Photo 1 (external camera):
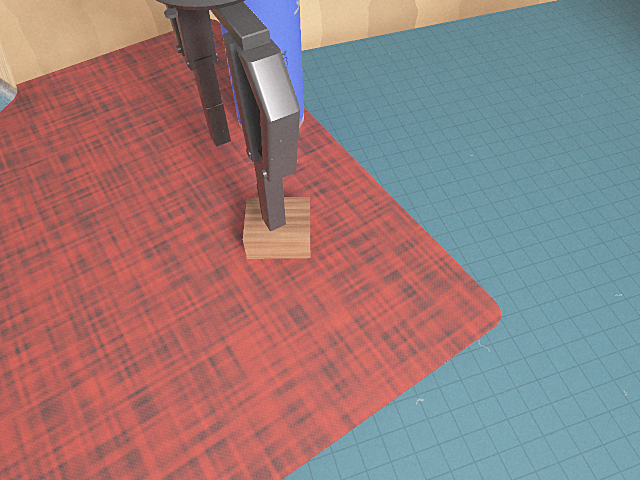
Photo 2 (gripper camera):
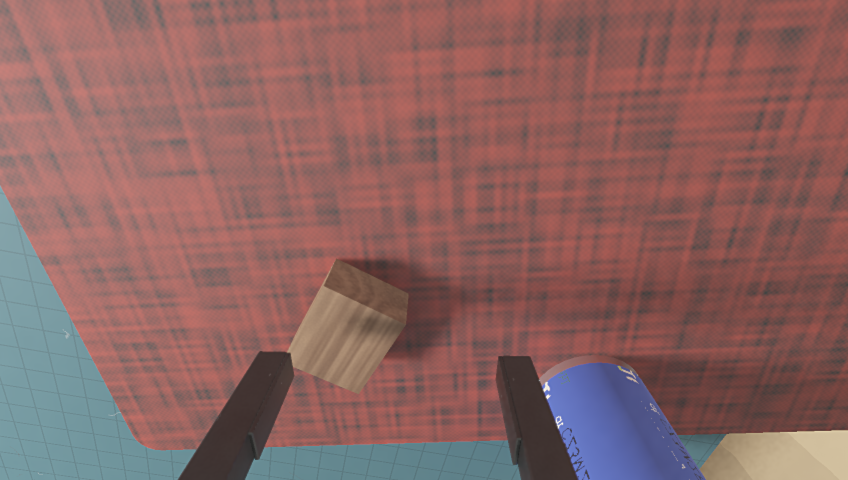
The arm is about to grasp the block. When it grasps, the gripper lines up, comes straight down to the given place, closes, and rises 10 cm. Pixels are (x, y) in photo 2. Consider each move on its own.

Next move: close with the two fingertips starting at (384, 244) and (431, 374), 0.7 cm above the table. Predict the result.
A finger catches its edge, and pushes it aside.

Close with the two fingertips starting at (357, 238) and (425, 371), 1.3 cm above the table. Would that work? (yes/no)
no

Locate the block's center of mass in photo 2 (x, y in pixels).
(347, 326)

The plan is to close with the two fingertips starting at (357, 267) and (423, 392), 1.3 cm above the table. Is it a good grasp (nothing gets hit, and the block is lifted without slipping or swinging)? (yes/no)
no

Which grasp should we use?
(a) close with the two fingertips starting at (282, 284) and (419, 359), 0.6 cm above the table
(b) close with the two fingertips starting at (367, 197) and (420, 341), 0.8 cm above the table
(a)

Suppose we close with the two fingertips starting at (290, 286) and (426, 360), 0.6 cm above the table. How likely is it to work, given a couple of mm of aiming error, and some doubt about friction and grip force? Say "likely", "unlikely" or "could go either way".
likely
